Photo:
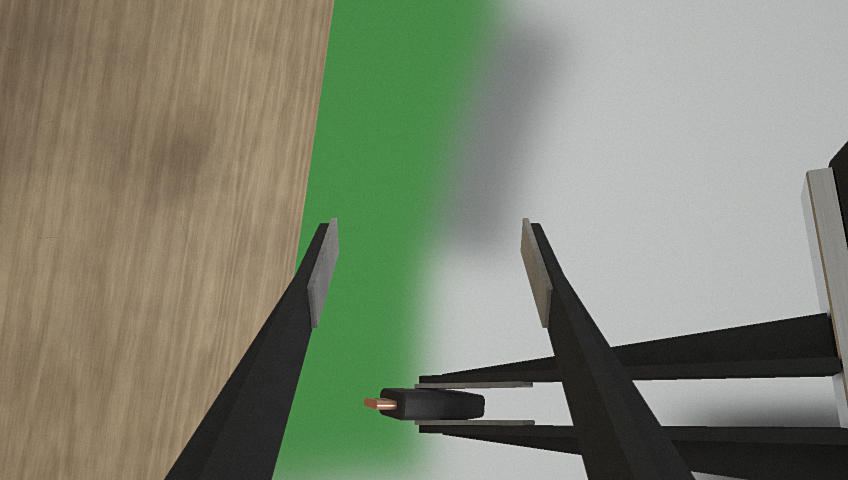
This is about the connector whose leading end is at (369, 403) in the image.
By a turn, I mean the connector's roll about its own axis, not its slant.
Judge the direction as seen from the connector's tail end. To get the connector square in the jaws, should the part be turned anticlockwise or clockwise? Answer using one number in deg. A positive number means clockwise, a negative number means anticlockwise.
8
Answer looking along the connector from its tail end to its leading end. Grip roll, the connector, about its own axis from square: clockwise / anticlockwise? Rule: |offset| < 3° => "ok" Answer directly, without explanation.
Anticlockwise
